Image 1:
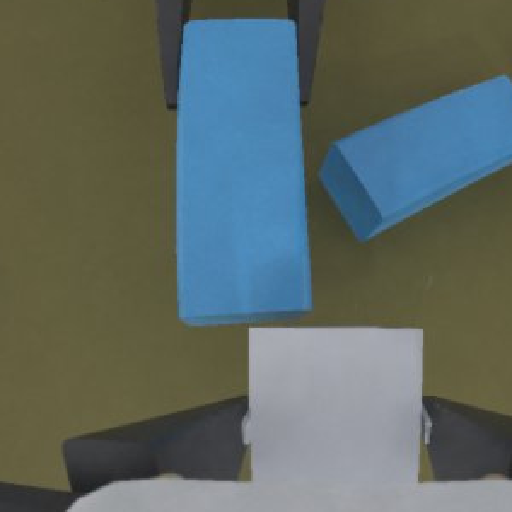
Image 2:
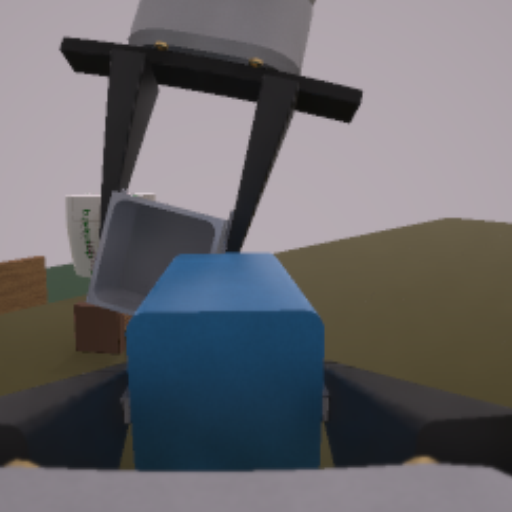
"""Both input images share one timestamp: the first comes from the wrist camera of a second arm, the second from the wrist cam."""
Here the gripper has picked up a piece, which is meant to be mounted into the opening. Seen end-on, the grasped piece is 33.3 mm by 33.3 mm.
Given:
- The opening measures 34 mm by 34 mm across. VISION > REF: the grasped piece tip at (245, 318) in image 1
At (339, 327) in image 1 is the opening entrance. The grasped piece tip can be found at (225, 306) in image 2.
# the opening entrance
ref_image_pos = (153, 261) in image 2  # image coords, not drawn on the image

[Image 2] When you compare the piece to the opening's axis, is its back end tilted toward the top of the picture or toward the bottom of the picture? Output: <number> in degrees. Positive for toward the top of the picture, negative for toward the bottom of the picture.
-4
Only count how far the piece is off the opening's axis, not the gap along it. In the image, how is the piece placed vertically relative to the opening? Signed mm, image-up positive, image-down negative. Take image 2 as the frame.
-14 mm
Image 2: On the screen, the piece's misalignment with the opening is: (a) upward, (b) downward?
(b) downward
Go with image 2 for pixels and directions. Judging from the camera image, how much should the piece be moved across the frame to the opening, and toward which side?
23 mm toward the left
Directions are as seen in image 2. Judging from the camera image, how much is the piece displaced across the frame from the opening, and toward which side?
23 mm toward the right
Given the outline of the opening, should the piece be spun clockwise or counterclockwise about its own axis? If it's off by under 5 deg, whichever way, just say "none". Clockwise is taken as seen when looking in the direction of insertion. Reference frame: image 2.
Clockwise
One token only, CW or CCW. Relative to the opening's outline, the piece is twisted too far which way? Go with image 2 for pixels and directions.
CCW
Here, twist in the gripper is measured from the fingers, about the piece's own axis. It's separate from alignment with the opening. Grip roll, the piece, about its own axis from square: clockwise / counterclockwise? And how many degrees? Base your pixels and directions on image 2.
0 deg
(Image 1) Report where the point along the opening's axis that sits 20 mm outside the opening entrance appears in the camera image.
(340, 248)
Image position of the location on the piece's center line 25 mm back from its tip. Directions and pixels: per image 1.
(240, 229)
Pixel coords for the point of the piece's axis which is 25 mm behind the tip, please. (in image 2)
(225, 324)
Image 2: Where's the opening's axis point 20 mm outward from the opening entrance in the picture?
(139, 265)
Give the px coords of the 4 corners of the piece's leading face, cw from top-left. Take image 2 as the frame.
(171, 254), (278, 252), (278, 356), (174, 357)
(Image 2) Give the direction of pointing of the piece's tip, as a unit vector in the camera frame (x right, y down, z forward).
[-0.01, -0.19, 0.98]
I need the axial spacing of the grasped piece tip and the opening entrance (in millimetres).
2
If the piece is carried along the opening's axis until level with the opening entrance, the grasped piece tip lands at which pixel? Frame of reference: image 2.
(226, 305)
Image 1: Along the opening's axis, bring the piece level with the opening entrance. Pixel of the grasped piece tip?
(245, 326)
